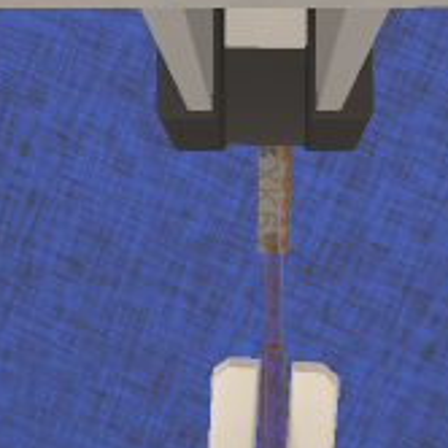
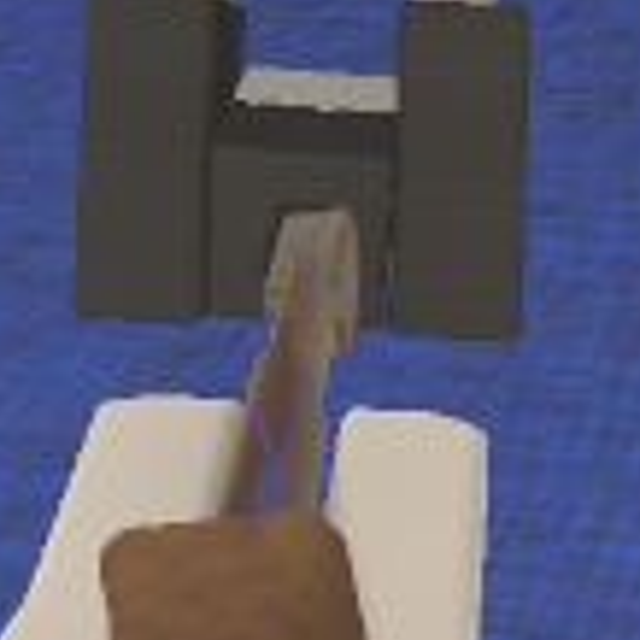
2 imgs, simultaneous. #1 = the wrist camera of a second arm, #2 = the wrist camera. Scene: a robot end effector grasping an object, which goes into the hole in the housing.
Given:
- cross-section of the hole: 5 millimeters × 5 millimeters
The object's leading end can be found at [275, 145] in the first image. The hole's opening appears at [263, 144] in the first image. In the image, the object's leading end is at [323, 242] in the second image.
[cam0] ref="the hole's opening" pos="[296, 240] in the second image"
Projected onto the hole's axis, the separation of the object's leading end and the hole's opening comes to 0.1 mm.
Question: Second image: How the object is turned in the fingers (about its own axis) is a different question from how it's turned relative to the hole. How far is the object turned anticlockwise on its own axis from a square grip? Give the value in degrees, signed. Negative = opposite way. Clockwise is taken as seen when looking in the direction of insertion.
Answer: 10
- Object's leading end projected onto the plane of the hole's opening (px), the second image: [323, 242]
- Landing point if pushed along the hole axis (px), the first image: [275, 144]
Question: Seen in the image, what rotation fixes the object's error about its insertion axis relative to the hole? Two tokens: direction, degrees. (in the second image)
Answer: clockwise 12
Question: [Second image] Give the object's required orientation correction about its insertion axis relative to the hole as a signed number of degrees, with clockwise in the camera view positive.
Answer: 12°
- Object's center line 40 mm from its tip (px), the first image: [272, 404]
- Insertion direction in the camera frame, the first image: [0.01, -1.00, -0.02]
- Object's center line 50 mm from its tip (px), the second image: [258, 559]
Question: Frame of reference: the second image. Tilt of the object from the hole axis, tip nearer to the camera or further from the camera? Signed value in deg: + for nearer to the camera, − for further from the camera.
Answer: 0
